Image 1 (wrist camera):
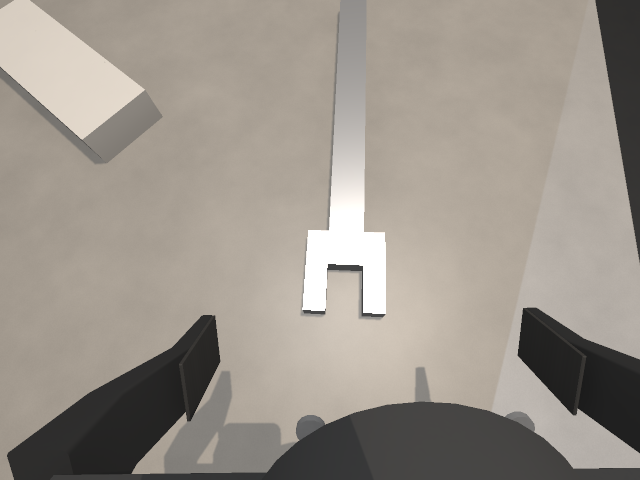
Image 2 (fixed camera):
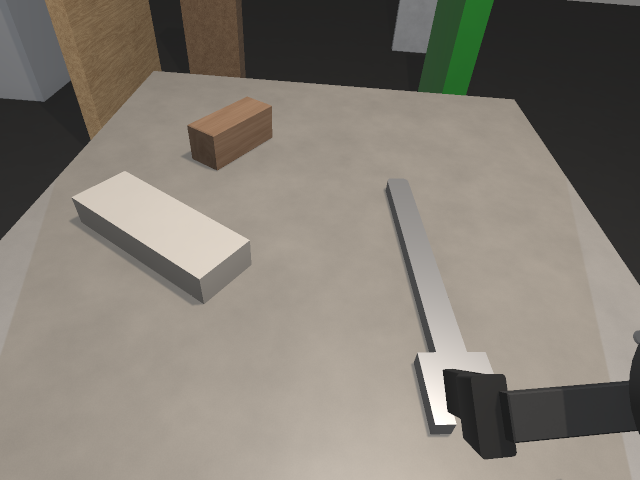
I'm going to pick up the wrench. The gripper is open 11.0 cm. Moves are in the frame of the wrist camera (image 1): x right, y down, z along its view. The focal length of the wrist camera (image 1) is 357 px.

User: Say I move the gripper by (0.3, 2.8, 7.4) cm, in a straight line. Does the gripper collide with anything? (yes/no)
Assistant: no

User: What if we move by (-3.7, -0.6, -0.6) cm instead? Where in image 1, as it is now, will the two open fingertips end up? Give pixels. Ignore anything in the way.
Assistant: (109, 326) and (422, 319)

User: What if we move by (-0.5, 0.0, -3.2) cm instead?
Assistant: (169, 370) and (568, 362)
